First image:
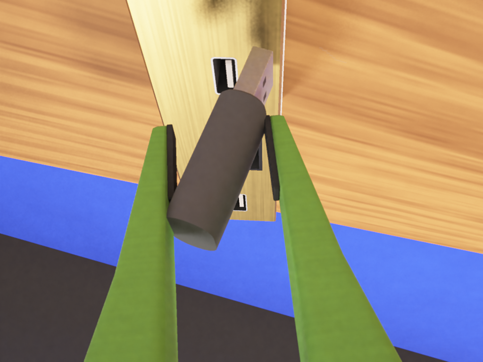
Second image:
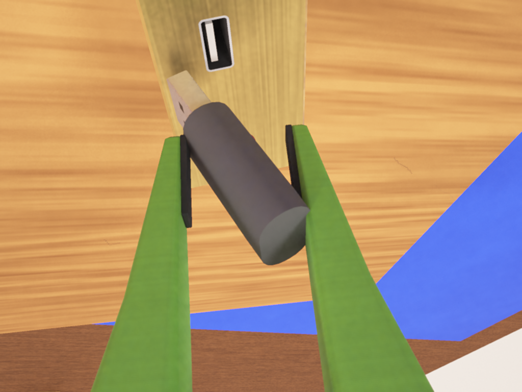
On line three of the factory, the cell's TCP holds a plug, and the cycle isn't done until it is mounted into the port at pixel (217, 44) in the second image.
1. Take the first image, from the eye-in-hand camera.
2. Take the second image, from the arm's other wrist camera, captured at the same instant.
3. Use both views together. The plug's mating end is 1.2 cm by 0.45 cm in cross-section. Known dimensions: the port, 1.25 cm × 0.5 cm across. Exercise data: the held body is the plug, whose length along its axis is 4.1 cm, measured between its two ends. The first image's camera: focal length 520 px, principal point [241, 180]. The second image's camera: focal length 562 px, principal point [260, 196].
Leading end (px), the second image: [181, 95]
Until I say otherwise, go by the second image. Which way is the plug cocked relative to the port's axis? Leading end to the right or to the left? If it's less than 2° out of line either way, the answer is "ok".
Left
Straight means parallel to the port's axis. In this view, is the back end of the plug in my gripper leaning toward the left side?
No
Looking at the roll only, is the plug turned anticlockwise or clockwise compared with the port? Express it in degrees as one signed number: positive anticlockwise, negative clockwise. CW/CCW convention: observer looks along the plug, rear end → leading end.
0
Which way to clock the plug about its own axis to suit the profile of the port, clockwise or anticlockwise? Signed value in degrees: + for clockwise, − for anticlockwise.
0
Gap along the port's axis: 3.5 mm
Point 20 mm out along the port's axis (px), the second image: [239, 119]
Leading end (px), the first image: [263, 65]
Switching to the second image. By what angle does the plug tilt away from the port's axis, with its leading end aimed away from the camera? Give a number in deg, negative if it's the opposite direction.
3
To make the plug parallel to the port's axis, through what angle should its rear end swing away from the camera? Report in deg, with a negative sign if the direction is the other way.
3
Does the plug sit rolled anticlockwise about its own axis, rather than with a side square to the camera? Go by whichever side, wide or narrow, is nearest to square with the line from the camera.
No
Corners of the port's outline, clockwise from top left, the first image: [212, 58], [234, 58], [237, 93], [216, 93]
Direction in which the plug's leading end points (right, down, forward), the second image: [-0.50, -0.67, 0.54]
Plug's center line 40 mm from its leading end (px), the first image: [191, 231]
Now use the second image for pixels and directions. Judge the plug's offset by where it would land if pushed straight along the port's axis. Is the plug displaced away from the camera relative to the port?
Yes
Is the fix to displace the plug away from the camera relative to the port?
No
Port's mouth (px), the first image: [225, 76]
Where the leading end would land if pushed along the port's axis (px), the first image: [264, 53]
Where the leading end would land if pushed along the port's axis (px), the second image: [178, 83]
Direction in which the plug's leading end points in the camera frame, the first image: [0.35, -0.86, 0.38]
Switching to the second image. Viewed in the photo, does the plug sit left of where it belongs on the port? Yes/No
Yes
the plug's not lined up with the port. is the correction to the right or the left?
to the right
